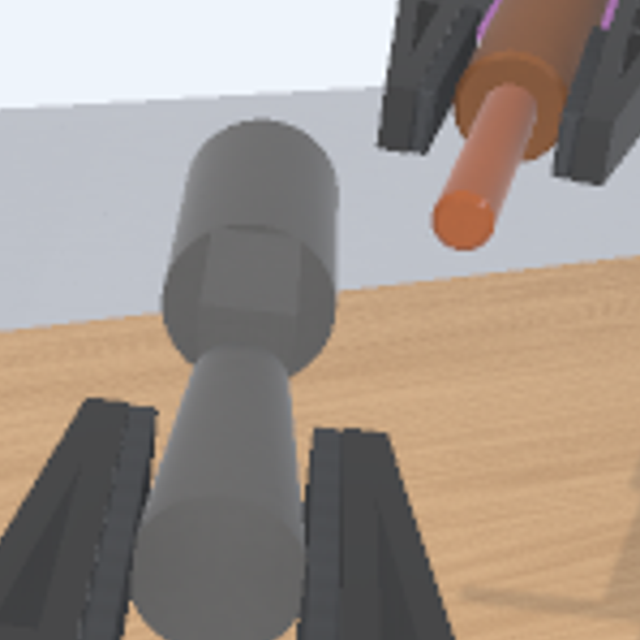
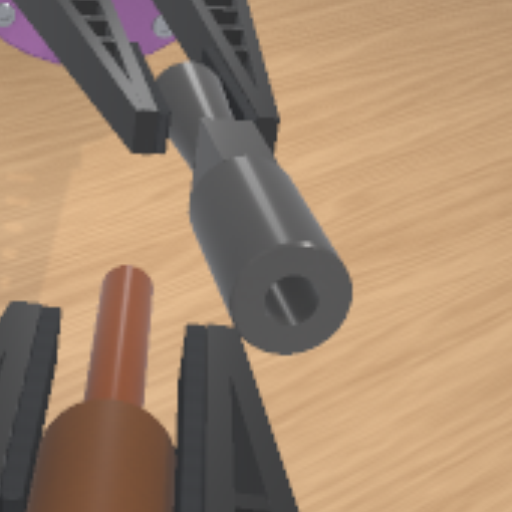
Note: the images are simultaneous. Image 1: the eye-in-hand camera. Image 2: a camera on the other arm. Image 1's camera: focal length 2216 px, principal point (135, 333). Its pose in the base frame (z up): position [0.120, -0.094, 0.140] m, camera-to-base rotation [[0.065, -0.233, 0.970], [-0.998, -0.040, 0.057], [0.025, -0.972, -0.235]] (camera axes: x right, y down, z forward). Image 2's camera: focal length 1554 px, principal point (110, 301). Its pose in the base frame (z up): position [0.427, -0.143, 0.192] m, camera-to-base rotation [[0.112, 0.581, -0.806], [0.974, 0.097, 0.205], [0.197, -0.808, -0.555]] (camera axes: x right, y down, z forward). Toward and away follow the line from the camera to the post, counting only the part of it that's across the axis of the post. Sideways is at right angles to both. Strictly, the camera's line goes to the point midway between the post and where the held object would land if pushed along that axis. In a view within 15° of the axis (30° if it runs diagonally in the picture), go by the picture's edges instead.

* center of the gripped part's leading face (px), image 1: (261, 192)
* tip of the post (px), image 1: (462, 223)
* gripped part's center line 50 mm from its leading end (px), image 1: (230, 460)
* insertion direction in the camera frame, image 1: [0.27, -0.37, 0.89]
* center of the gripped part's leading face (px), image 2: (291, 300)
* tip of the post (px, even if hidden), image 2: (127, 286)
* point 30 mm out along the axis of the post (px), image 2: (140, 182)
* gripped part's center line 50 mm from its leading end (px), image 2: (204, 133)
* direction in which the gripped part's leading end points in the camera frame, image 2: [0.12, 0.43, -0.89]
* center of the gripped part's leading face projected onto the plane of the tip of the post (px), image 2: (292, 305)
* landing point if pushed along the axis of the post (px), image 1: (264, 187)
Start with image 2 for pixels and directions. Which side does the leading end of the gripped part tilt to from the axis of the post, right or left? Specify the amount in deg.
right, 10°
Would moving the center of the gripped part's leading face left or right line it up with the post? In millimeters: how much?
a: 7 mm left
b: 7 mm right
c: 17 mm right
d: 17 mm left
d
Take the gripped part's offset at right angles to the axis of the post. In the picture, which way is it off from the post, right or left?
right
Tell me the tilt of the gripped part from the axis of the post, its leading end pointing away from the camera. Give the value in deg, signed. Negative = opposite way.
1
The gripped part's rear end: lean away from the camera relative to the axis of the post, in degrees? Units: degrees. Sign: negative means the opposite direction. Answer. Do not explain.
-1
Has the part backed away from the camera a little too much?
Yes
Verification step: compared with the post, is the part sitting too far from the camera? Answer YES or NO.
YES
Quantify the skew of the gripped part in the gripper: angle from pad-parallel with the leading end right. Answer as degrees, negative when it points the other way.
0
